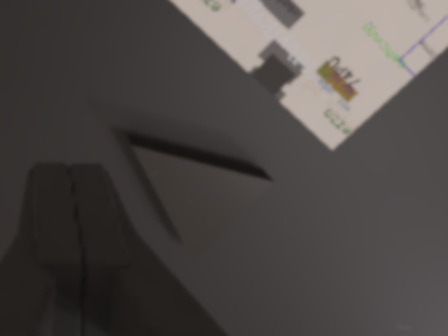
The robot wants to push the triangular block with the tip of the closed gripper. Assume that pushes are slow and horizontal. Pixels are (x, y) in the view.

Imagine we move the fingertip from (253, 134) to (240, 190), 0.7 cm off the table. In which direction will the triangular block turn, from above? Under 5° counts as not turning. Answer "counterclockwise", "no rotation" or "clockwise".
clockwise
